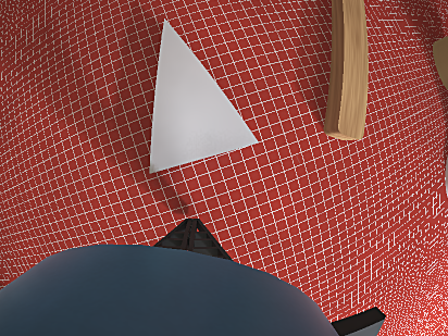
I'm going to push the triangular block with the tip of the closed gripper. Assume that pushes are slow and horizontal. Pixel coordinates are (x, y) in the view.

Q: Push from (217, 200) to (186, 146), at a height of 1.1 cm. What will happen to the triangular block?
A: It slides, and turns clockwise by about 10° (seen from above).
